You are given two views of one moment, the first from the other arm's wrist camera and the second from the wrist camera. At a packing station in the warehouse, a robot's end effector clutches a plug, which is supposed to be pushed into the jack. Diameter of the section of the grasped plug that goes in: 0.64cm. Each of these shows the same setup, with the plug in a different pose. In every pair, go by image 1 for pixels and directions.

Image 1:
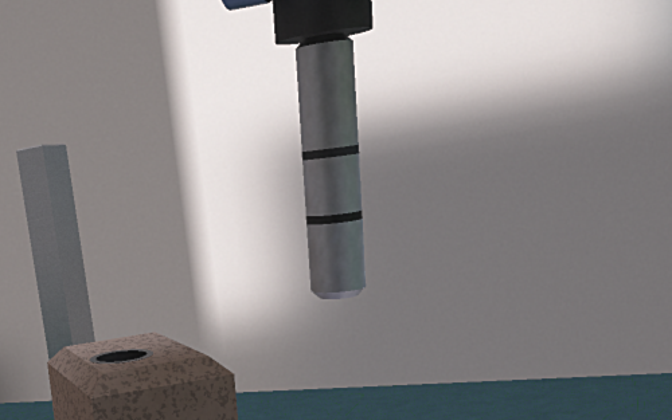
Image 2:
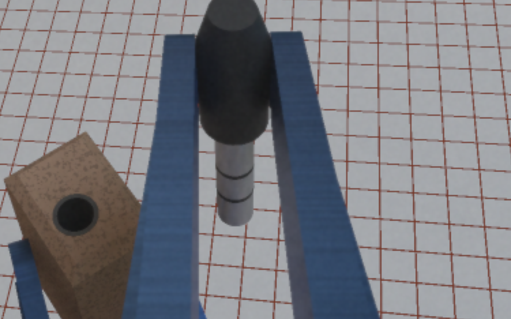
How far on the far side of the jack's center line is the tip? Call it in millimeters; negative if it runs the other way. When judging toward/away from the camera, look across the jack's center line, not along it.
-11
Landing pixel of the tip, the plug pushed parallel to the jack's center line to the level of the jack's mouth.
[341, 354]
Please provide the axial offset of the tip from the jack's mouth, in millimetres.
7 mm

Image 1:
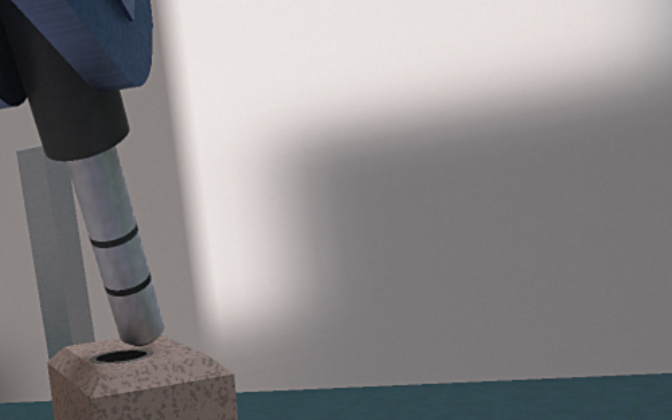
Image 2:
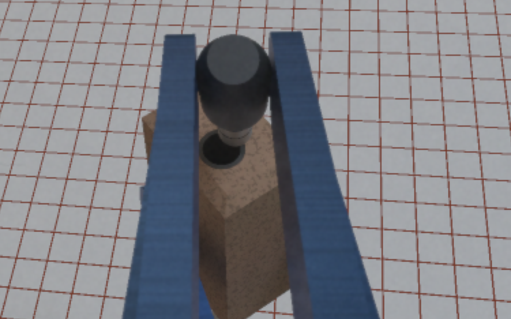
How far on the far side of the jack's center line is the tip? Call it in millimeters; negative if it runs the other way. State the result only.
+2
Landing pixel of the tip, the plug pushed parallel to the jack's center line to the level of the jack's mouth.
[145, 351]
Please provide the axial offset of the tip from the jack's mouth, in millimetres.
2 mm

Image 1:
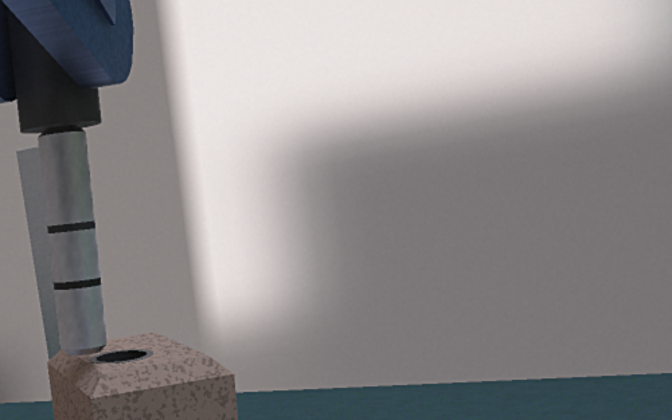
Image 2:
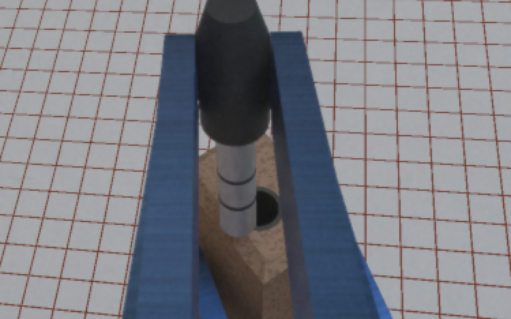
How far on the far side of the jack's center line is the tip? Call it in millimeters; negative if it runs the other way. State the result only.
-2
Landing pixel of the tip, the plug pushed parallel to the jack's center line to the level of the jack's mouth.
[85, 363]
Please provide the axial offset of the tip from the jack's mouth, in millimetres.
2 mm

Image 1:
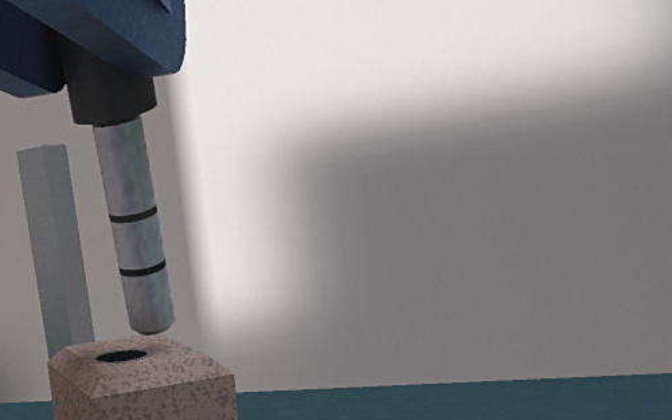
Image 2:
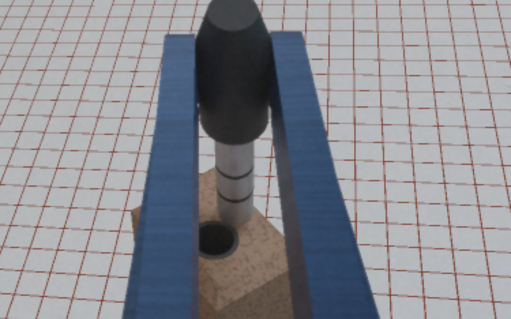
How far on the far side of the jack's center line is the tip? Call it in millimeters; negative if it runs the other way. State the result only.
+2
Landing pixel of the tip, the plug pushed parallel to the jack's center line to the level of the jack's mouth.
[155, 349]
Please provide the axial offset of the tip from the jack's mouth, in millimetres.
3 mm

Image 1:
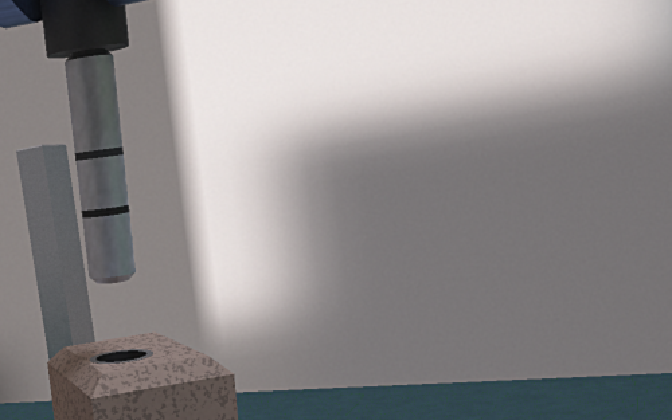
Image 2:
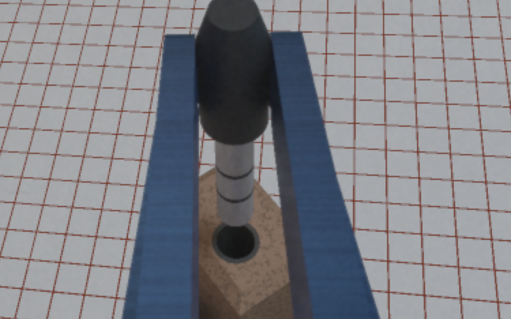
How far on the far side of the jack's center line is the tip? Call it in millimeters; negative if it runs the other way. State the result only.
0
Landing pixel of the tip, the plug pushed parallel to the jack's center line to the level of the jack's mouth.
[121, 356]
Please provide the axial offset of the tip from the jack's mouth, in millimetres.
11 mm

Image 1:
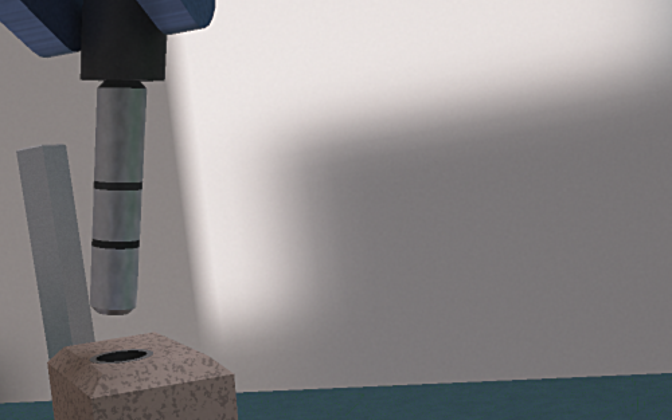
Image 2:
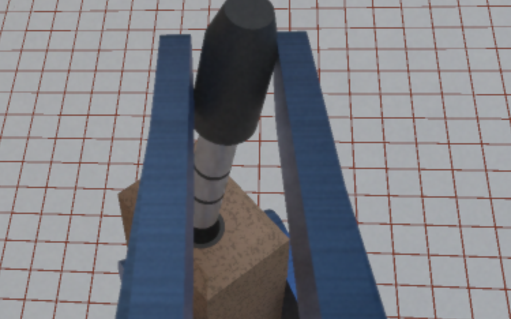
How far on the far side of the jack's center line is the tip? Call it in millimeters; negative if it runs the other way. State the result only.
-1
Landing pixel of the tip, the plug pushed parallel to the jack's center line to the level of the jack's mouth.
[118, 358]
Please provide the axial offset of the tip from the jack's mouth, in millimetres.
7 mm
